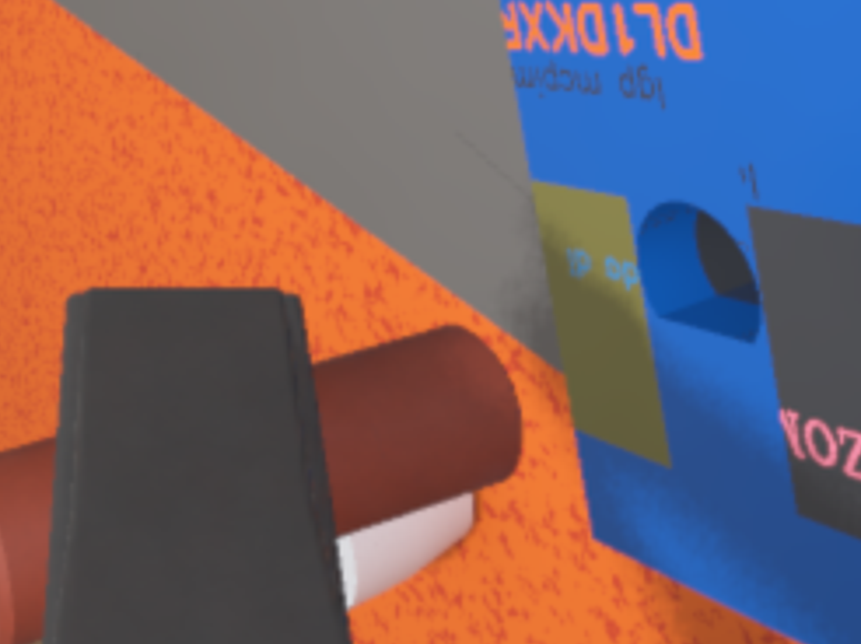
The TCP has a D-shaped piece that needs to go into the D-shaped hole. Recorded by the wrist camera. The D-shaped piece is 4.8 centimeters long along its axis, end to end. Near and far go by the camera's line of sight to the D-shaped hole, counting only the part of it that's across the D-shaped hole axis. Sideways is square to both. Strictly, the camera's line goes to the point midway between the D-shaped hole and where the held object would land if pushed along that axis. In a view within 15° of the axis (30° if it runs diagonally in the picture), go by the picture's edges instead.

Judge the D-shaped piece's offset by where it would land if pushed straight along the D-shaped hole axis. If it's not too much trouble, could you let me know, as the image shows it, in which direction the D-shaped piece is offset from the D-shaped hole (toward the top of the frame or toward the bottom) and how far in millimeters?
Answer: Toward the bottom of the frame, 3 mm
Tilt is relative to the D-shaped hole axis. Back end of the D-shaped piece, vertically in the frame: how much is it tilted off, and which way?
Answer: 3°, up
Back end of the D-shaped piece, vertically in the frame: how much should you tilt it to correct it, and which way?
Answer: 3°, down
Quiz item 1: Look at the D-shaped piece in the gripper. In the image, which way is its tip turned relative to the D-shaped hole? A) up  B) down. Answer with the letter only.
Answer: B
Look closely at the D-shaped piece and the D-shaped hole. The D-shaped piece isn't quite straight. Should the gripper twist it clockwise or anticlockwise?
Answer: anticlockwise
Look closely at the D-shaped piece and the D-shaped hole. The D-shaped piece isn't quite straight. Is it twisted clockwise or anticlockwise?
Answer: clockwise
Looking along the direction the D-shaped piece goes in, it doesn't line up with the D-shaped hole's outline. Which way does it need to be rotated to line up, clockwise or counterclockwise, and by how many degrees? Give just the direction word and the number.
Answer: counterclockwise 27
